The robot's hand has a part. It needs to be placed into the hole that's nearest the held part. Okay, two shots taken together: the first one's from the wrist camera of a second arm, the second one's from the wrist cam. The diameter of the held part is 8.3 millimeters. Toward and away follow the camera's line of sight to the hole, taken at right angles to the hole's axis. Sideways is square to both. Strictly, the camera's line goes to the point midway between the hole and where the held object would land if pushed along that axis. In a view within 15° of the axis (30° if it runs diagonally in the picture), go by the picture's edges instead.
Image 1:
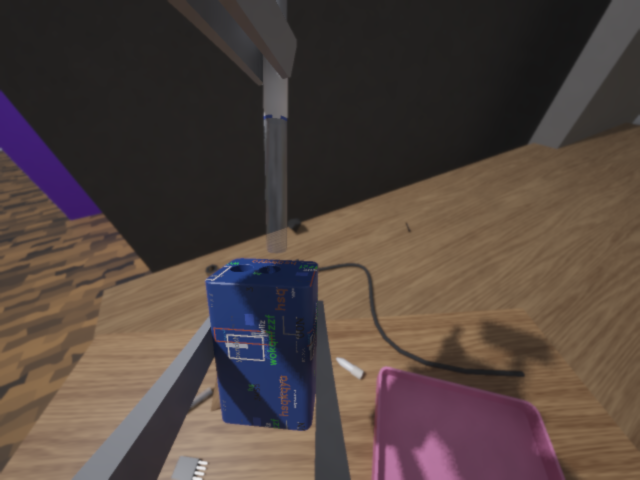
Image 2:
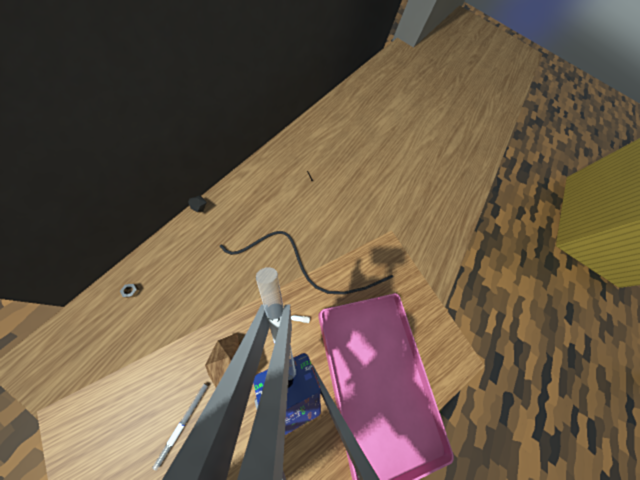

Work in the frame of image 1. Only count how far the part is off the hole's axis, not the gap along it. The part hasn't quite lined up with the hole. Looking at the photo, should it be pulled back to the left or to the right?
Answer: It should be pulled back to the left.
